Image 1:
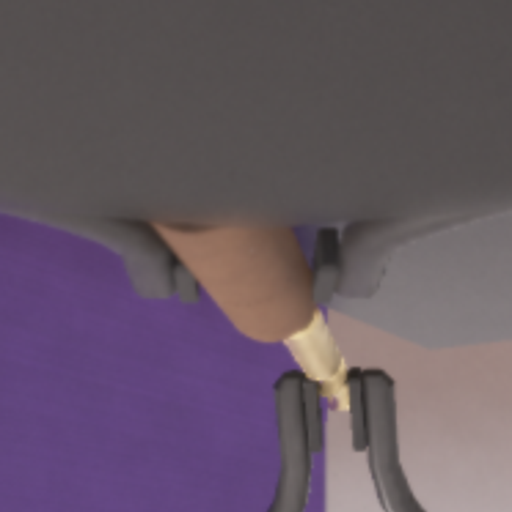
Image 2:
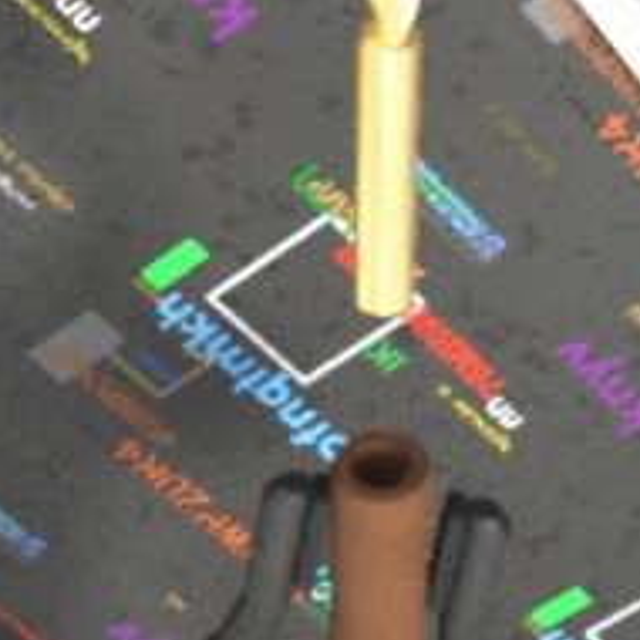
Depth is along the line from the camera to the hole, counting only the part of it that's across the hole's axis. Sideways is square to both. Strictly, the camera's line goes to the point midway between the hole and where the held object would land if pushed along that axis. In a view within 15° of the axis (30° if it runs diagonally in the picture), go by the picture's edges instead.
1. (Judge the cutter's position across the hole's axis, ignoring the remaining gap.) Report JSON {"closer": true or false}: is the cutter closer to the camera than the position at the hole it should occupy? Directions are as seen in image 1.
{"closer": false}
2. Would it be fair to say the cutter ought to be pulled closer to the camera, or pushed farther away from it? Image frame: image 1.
pulled
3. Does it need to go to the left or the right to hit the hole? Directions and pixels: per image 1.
left
